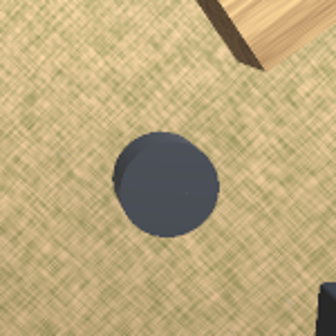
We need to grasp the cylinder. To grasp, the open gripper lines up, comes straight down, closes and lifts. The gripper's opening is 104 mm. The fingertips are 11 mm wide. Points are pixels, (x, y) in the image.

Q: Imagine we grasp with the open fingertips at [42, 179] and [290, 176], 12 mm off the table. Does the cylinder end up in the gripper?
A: Yes.
